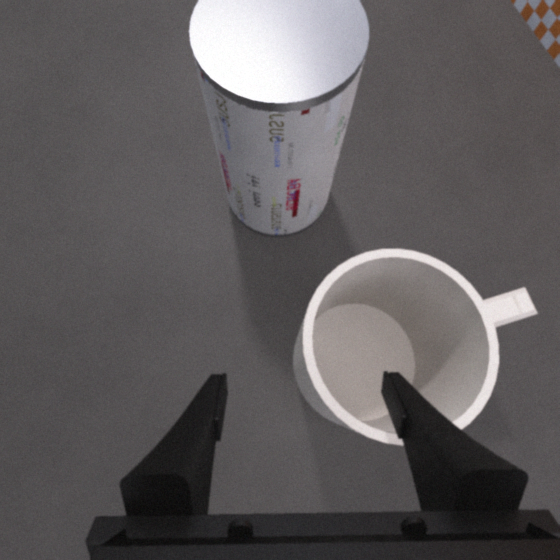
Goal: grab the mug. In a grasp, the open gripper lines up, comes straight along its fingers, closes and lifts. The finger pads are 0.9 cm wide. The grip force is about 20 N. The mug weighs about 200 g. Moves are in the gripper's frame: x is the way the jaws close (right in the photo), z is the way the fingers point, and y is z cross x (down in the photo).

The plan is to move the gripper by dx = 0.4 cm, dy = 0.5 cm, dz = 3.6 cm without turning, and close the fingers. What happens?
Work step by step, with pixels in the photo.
Open fingertips: (246, 337) and (368, 336)
Their height above the table: 6.8 cm
Way in: clear.
The fingers overlap it by 2.9 cm from their tips.
Width at the pads: 1.0 cm
Once gripped, the pads press on it about 10° from head-on.
Weight: about 200 g
Center of mass: (382, 350)
The pads can hold that.
Answer: It's held firmly, and lifts cleanly.
